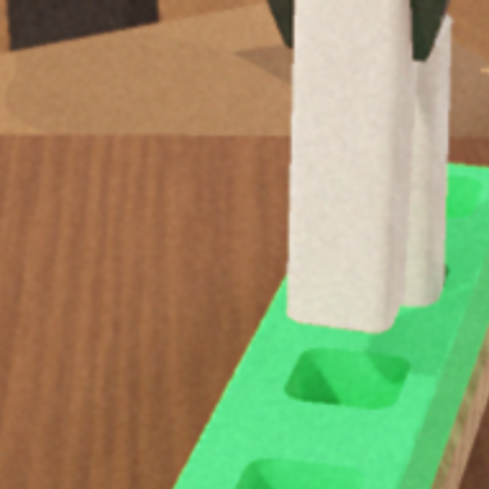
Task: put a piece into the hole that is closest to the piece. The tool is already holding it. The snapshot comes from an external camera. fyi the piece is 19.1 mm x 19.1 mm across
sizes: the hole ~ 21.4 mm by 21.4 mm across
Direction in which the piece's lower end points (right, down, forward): [-0.09, 0.82, 0.56]
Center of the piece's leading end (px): (346, 307)
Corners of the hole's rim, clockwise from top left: (304, 344), (414, 357), (393, 412), (278, 398)
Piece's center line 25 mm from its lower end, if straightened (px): (347, 180)

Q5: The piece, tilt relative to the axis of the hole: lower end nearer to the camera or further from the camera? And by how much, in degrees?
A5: 0°

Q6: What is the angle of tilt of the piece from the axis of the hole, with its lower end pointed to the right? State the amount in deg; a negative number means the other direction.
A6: -2

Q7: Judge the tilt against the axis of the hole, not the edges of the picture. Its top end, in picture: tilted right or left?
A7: right
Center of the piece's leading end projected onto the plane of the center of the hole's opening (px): (346, 380)
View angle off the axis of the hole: 61°
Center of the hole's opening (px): (347, 377)
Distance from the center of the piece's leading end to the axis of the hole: 1.2 mm
